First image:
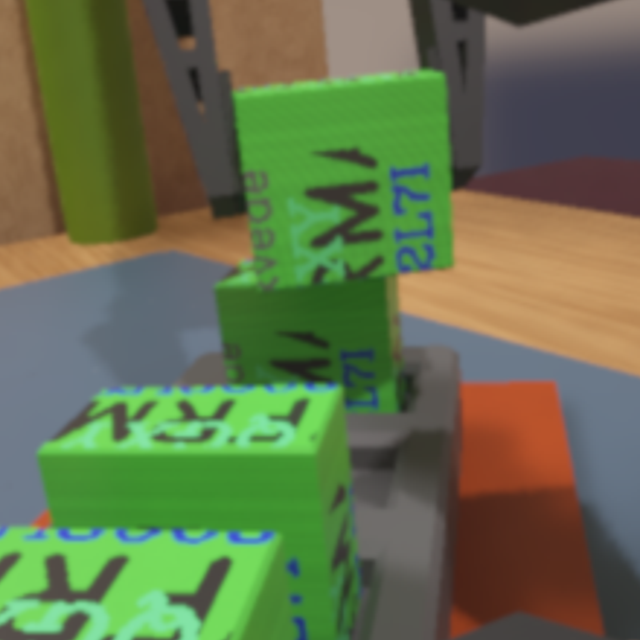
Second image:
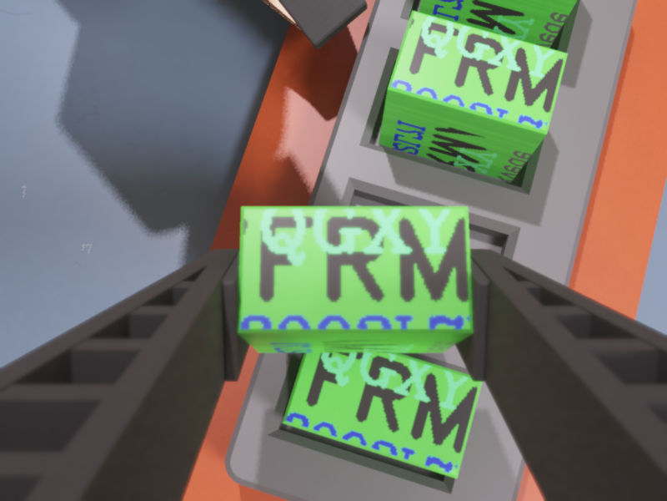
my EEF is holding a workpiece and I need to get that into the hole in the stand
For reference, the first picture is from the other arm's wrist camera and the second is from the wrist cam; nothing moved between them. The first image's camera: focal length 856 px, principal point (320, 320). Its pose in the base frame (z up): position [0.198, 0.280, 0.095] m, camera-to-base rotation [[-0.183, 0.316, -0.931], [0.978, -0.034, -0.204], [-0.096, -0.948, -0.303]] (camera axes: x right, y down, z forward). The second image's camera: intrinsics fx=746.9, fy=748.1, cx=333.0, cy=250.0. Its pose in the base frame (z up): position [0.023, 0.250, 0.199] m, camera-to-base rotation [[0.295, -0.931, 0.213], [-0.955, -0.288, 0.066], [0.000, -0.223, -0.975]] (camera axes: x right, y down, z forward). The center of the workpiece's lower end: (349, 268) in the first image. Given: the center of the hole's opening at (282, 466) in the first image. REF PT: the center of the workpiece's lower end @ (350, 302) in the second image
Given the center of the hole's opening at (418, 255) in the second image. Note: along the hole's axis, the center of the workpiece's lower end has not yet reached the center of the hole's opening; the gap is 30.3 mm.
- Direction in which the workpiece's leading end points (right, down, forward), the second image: [0.00, 0.22, 0.97]
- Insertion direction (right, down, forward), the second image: [0.00, 0.22, 0.97]
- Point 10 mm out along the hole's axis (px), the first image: (276, 415)
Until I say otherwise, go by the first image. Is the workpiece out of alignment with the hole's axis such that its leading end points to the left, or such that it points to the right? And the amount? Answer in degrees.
0°
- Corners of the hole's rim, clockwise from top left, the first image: (198, 437), (399, 436), (384, 502), (154, 500)
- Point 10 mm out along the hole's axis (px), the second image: (423, 245)
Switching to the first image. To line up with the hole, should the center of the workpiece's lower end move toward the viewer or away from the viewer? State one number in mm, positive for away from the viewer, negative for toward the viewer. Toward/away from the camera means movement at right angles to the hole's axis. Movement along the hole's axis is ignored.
-17.3
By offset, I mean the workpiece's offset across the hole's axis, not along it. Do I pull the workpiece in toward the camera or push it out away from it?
Pull it in toward the camera, 17.3 mm.
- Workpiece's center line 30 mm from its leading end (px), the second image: (354, 272)
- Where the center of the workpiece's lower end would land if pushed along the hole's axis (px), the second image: (347, 322)
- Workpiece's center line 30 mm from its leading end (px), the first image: (334, 102)
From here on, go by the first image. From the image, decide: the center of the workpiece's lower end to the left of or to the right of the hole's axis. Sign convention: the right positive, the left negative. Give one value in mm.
+15.9
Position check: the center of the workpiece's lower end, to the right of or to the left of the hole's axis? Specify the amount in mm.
Right, 15.9 mm
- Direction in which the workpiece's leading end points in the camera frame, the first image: [0.10, 0.95, 0.30]
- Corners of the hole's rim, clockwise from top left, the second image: (354, 186), (510, 232), (485, 327), (325, 278)
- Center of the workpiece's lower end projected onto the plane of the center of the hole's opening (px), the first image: (362, 417)
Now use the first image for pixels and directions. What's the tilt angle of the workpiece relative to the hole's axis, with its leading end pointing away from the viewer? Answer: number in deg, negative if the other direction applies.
0
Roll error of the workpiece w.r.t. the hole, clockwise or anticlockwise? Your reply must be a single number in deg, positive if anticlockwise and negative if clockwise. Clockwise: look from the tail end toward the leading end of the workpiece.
+17
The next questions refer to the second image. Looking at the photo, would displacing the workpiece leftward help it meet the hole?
No
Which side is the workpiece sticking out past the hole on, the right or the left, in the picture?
left
